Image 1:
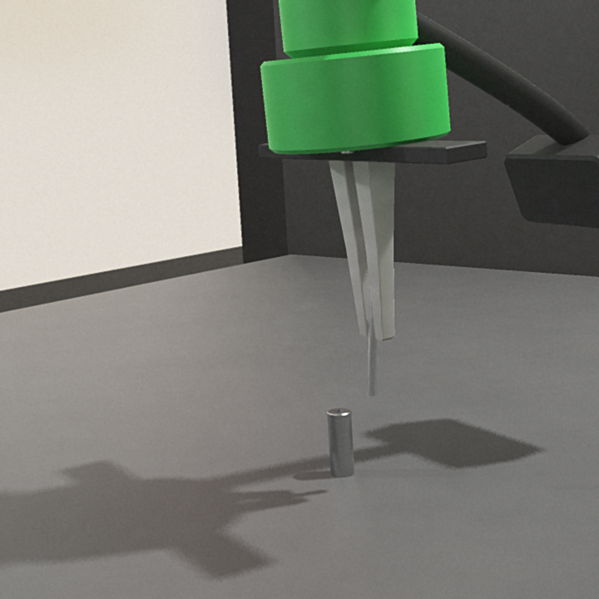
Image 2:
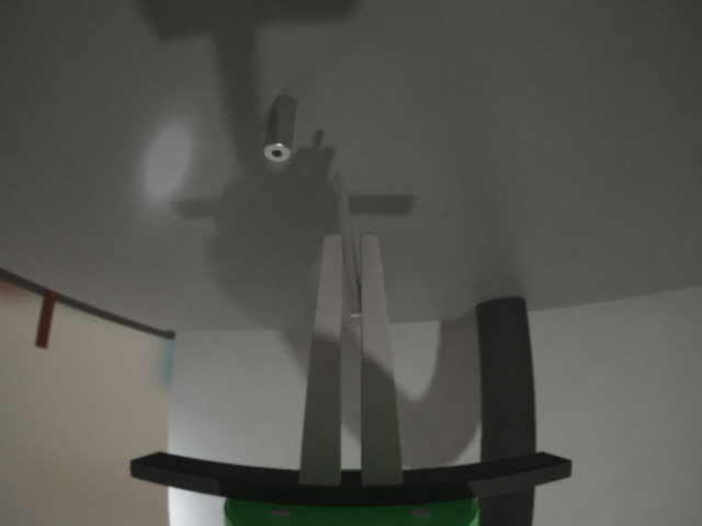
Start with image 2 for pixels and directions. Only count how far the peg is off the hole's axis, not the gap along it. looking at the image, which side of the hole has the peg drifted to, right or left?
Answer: right

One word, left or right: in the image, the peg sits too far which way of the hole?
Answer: right

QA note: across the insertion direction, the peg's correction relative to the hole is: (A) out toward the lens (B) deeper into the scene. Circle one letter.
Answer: B

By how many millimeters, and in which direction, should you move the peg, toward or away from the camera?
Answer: 5.4 mm away from the camera

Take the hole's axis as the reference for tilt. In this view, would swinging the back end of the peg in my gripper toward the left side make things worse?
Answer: No
